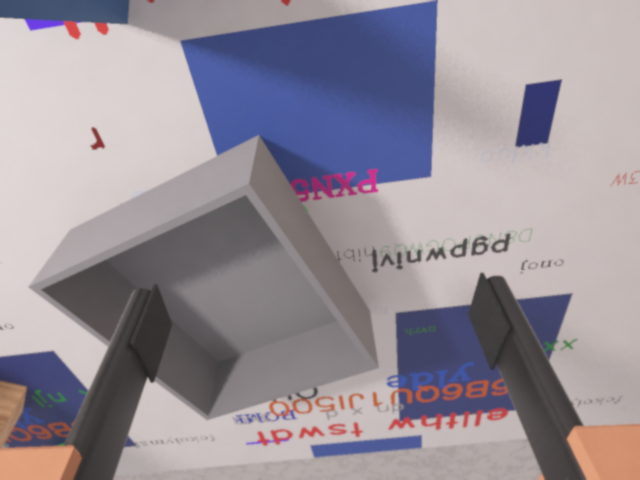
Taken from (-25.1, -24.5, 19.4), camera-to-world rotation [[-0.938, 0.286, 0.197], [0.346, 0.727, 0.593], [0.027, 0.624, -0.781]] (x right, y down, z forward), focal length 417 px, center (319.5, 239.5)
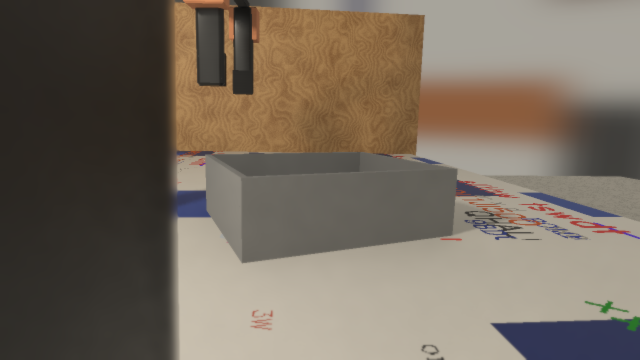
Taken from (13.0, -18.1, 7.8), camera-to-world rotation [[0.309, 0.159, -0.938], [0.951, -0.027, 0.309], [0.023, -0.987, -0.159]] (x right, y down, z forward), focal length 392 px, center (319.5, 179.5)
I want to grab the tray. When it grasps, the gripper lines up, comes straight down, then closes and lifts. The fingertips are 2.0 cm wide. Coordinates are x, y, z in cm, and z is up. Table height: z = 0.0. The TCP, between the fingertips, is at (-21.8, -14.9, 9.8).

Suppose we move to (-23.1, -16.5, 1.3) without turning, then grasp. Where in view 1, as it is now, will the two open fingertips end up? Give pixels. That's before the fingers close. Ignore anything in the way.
(218, 137) and (439, 129)

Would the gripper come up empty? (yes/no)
yes

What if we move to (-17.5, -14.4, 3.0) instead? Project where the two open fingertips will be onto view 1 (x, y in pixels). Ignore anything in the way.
(131, 228) and (341, 221)

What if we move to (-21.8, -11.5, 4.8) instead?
(233, 270) and (449, 262)

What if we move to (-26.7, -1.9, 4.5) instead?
(385, 356) and (557, 350)

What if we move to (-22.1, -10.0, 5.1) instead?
(253, 295) and (462, 287)
